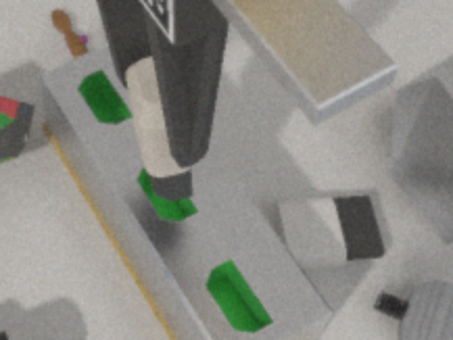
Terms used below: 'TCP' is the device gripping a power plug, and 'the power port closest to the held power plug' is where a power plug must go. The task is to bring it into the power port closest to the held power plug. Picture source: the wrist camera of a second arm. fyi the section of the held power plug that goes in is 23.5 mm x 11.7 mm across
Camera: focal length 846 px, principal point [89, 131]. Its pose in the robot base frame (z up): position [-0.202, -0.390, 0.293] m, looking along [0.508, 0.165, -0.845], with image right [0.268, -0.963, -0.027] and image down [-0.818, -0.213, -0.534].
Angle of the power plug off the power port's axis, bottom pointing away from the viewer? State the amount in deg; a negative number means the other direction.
-3.3
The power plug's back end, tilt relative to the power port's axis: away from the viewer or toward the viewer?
Away
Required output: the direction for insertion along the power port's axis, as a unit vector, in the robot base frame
[0.00, 0.00, -1.00]
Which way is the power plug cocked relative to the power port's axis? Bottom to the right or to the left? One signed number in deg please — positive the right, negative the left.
+6.7
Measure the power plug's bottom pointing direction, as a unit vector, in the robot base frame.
[-0.04, -0.12, -0.99]
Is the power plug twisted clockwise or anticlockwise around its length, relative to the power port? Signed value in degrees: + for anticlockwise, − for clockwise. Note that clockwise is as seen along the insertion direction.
-17.9
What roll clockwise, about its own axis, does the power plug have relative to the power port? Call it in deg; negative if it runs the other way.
+17.9
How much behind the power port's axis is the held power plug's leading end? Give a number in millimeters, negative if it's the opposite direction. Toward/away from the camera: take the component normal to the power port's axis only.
0.0
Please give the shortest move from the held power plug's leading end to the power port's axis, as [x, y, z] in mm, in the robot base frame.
[0.0, 0.0, 0.0]
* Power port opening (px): [164, 191]
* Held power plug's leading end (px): [166, 170]
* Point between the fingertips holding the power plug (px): [161, 119]
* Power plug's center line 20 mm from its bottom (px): [162, 134]
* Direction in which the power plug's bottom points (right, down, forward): [0.14, 0.59, 0.80]
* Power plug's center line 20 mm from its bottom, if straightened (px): [170, 138]
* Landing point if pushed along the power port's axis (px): [164, 191]
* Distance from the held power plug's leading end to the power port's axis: 0.1 mm
